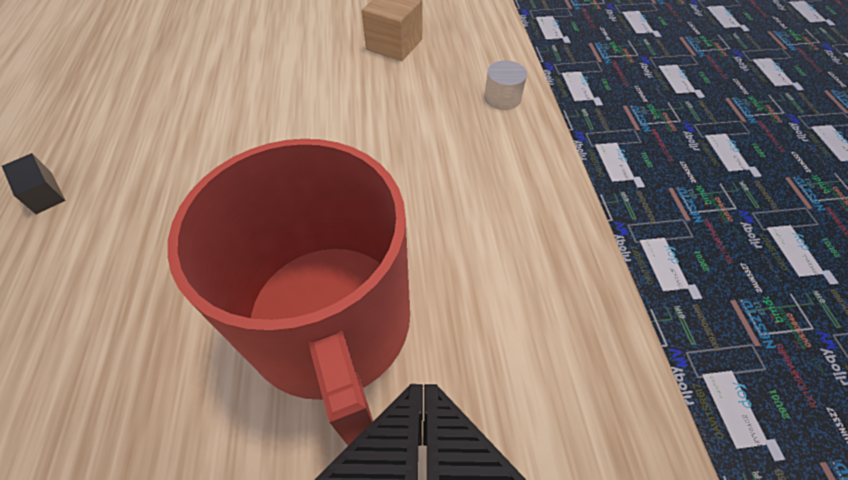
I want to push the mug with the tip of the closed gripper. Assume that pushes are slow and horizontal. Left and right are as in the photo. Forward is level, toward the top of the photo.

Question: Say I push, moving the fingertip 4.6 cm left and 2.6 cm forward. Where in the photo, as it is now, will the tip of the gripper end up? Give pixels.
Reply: (313, 336)

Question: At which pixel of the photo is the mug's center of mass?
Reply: (318, 294)

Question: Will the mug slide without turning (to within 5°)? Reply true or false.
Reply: false

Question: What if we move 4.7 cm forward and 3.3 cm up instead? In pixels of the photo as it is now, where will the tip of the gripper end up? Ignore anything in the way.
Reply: (423, 252)

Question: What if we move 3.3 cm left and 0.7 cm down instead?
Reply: (340, 404)
